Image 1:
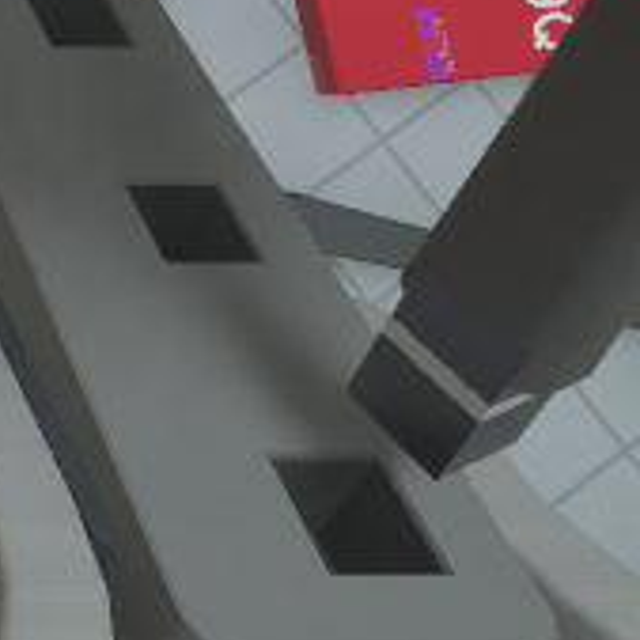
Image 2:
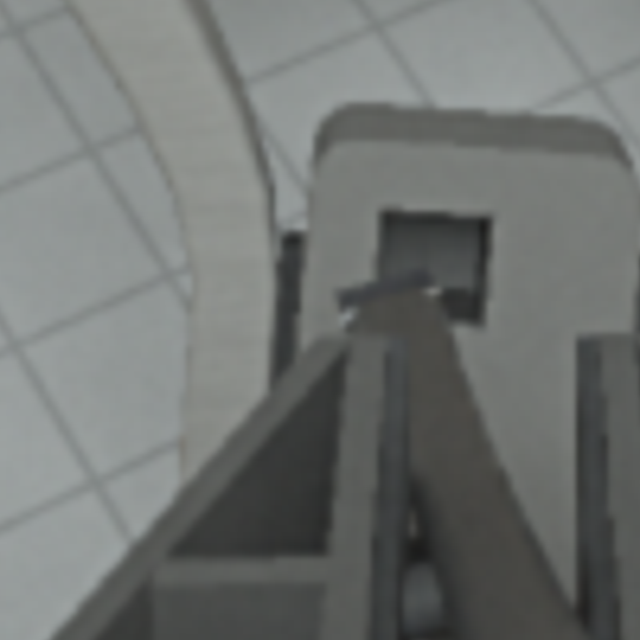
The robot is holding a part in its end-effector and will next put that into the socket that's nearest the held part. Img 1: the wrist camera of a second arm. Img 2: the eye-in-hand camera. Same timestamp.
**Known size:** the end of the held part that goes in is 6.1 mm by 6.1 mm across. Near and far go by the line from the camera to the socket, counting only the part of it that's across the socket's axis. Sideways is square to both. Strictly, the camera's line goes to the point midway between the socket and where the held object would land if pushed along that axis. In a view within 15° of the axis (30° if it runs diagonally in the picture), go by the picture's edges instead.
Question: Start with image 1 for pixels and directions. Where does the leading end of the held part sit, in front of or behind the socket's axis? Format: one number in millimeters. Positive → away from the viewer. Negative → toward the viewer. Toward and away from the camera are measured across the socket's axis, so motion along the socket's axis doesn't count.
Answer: +3.4
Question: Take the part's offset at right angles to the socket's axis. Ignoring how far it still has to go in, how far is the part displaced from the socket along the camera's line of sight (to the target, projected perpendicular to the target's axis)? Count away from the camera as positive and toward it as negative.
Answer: +3.4 mm
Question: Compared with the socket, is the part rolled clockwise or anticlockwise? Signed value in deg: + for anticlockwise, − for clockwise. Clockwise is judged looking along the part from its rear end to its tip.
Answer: +19
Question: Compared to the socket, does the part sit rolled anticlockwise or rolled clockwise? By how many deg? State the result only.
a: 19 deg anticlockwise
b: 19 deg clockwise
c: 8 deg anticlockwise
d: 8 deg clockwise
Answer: a
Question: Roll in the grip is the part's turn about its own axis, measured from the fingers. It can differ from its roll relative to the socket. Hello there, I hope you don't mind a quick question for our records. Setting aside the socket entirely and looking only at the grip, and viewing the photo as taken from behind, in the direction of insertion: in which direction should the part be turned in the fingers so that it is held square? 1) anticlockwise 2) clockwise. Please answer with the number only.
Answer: 2
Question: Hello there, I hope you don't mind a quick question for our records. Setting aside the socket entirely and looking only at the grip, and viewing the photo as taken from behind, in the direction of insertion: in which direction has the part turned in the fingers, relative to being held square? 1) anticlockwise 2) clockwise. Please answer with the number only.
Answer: 1
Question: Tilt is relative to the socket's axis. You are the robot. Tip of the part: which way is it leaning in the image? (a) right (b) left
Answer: a
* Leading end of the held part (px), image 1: (426, 418)
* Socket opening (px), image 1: (357, 511)
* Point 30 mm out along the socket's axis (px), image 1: (610, 213)
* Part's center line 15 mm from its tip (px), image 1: (527, 271)
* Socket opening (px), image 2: (432, 268)
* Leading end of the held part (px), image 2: (391, 322)
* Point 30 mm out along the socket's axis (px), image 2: (442, 376)
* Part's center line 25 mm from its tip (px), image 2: (430, 422)
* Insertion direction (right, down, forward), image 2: [-0.09, -0.09, 0.99]
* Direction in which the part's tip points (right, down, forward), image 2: [-0.17, -0.09, 0.98]
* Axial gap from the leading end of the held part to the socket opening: 7.1 mm
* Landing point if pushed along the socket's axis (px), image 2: (391, 298)
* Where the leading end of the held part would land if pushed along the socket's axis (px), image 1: (377, 477)
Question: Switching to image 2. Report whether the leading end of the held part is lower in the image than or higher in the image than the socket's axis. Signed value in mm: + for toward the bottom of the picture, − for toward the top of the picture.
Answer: +2.0
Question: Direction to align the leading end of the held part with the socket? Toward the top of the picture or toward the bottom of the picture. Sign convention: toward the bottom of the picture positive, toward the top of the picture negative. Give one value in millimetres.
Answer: -2.0
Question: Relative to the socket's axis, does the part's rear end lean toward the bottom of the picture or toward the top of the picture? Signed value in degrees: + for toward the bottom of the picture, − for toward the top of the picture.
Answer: 0
